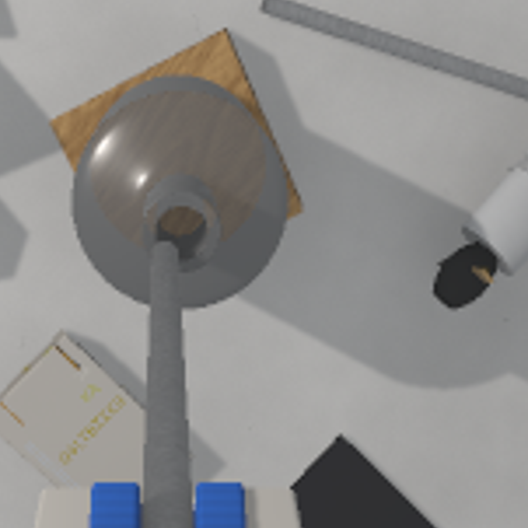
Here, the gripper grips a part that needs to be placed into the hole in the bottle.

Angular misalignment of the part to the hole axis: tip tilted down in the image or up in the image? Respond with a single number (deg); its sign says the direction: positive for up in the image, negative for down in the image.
1
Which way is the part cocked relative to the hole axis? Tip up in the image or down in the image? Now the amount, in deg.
Up, 1°
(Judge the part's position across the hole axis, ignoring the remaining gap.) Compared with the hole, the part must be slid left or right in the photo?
Right
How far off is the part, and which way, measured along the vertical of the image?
4.6 mm toward the bottom
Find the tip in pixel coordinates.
(165,253)
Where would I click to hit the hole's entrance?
(181,233)
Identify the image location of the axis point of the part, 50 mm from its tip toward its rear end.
(165,313)
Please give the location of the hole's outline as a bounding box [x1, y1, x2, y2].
[154, 206, 208, 260]
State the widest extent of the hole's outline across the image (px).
54 px
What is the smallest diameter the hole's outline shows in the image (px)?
53 px
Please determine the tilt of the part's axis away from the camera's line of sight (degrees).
13°
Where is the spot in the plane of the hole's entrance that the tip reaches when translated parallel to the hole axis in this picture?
(165,253)
